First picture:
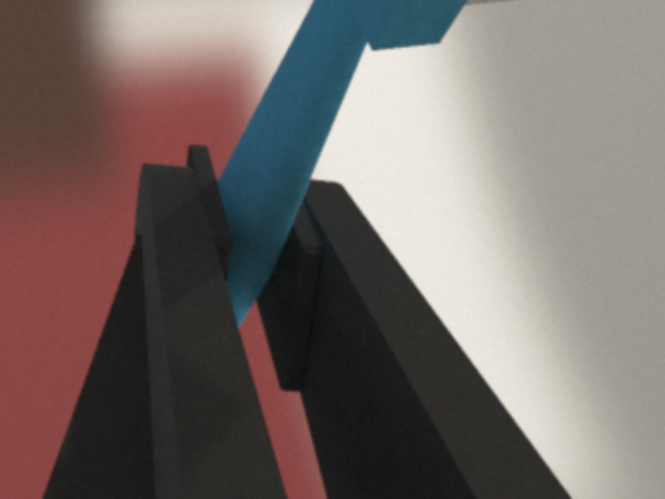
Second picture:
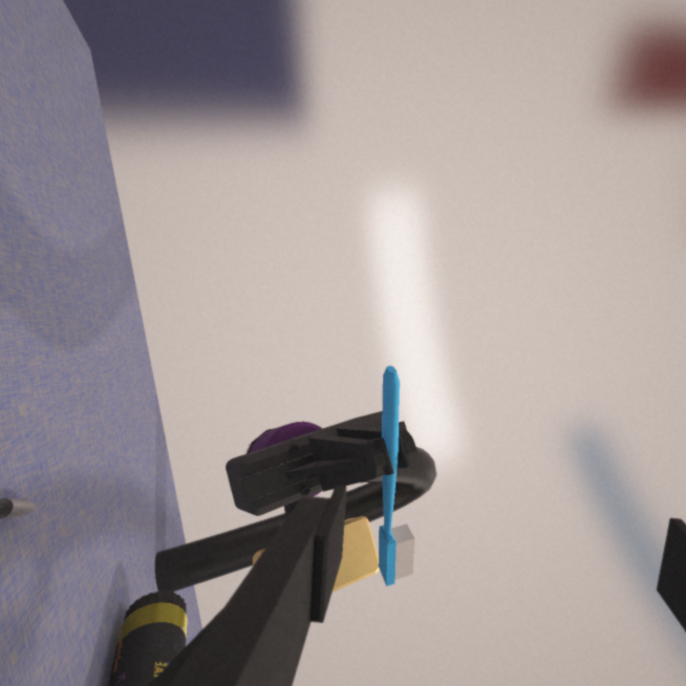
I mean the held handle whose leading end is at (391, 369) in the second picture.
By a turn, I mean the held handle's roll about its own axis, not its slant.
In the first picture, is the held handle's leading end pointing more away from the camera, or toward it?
away
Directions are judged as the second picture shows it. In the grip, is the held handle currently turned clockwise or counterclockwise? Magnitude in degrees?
clockwise, 12.8°
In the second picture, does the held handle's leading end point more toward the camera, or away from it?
toward
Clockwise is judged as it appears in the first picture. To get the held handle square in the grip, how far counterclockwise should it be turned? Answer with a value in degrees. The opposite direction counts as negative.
-12.8
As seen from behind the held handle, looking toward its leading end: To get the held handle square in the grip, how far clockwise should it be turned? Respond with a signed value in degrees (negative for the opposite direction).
12.8
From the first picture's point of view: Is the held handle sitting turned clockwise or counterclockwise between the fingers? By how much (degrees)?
counterclockwise, 12.8°
